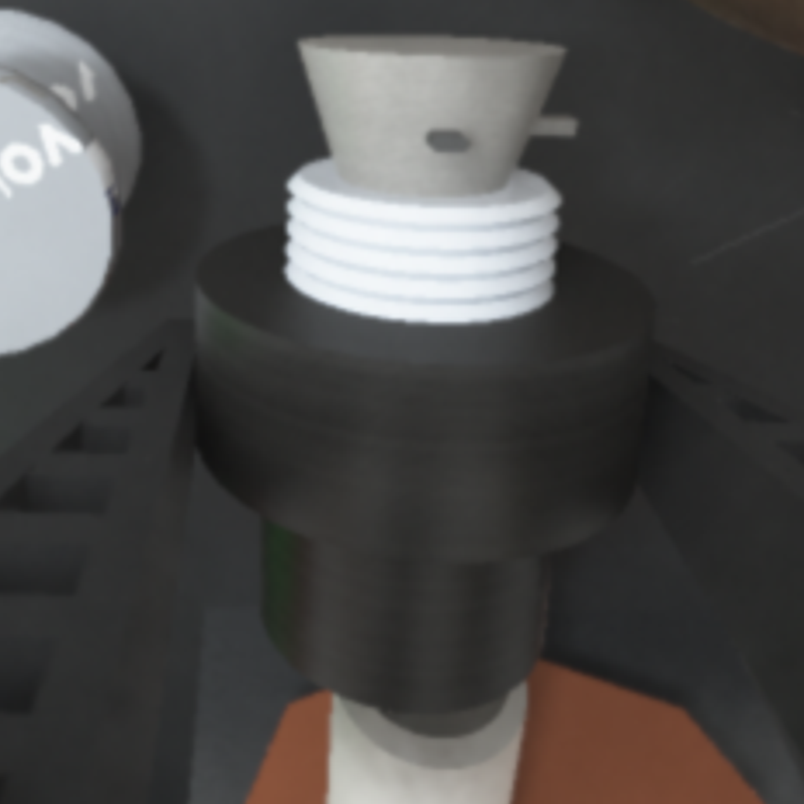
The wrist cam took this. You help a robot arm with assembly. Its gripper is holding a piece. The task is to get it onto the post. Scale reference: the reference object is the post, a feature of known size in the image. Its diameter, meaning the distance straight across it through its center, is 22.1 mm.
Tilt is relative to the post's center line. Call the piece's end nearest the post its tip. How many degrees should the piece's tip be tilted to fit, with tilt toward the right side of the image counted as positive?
-1.7°

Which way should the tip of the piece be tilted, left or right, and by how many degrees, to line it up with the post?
Left, 1.7 degrees

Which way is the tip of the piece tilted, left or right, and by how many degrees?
Right, 1.7 degrees

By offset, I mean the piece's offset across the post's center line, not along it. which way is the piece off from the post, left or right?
left

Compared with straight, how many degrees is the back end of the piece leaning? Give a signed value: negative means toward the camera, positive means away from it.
+12.5°

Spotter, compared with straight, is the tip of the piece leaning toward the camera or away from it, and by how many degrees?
Toward the camera, 12.5°

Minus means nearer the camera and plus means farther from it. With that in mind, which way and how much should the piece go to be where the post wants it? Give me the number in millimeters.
-0.8 mm
